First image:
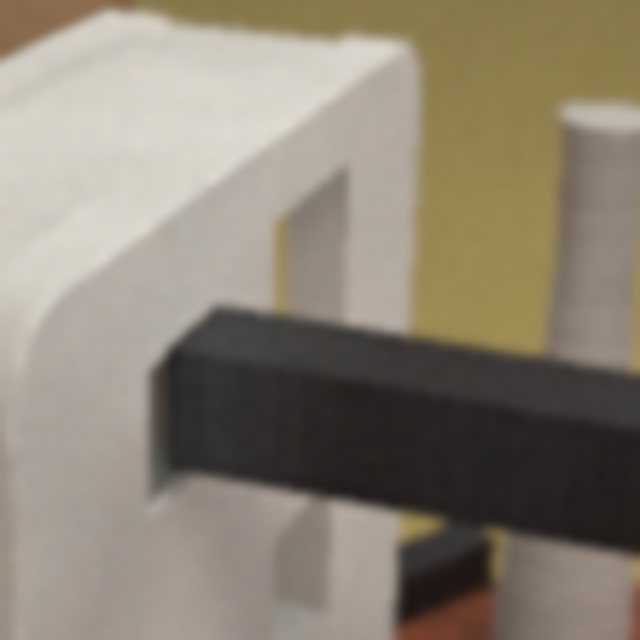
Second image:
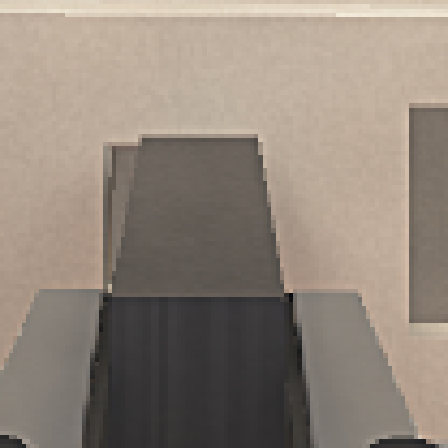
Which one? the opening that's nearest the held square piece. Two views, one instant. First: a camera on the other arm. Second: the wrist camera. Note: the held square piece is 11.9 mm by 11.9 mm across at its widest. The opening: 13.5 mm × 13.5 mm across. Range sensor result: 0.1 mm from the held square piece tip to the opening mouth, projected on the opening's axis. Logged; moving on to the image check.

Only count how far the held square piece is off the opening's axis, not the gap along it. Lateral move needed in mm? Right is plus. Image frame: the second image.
-2 mm

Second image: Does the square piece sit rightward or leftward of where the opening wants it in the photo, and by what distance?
Rightward, 2 mm

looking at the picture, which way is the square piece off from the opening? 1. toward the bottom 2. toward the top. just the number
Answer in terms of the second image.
2

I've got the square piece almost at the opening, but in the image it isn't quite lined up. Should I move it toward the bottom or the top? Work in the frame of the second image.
bottom

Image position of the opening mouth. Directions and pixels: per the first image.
(181, 416)

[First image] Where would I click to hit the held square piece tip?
(192, 385)

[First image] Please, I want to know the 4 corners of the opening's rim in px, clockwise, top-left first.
(150, 375), (210, 322), (209, 453), (151, 513)

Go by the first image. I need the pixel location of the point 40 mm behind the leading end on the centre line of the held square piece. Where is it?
(619, 460)

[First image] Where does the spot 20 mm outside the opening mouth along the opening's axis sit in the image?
(389, 453)

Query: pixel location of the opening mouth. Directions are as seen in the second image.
(177, 219)

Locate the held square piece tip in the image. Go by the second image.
(199, 196)

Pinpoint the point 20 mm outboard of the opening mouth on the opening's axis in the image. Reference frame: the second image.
(175, 258)

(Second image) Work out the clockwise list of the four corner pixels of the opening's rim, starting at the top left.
(110, 150), (245, 151), (244, 288), (109, 287)

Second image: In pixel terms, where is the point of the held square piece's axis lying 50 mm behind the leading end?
(198, 305)

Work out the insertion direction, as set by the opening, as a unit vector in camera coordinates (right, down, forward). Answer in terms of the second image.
[0.00, 0.08, 1.00]

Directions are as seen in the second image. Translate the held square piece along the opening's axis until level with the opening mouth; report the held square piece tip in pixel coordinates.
(199, 196)

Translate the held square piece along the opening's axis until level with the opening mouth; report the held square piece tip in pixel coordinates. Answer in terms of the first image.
(190, 384)
